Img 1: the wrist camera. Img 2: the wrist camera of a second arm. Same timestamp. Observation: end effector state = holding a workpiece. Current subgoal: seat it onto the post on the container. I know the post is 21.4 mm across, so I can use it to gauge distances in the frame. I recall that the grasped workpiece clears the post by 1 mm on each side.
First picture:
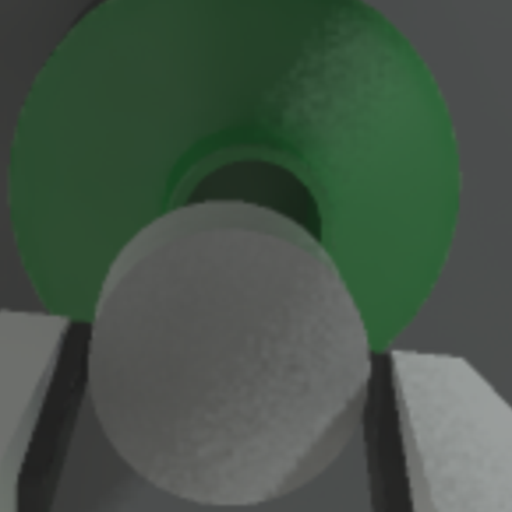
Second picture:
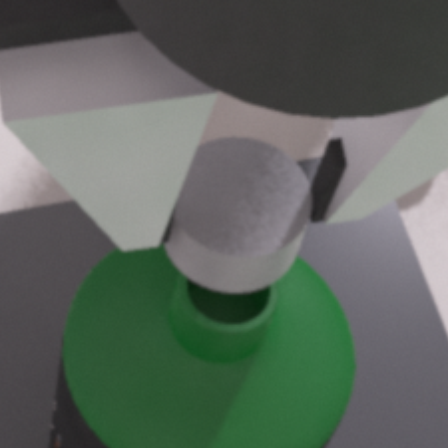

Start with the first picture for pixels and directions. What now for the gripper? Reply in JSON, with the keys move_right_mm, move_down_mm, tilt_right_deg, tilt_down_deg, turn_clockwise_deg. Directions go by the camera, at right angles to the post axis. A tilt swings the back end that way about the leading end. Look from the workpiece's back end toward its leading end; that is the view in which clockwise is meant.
{"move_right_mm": 5.2, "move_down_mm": -3.3, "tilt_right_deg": 1, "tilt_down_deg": 0, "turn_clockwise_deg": 0}
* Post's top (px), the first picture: (250, 229)
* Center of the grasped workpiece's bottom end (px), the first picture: (223, 325)
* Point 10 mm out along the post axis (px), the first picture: (258, 248)
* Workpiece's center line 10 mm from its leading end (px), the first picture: (227, 356)
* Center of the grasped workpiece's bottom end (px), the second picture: (230, 233)
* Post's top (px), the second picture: (228, 287)
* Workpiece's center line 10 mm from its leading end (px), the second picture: (237, 205)
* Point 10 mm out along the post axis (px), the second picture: (236, 263)
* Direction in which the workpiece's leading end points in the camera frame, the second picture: [0.03, 0.47, 0.88]
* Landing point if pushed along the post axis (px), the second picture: (208, 305)
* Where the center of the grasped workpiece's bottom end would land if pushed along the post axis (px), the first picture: (208, 256)
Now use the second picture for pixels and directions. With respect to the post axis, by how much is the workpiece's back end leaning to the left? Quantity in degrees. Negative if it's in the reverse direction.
1
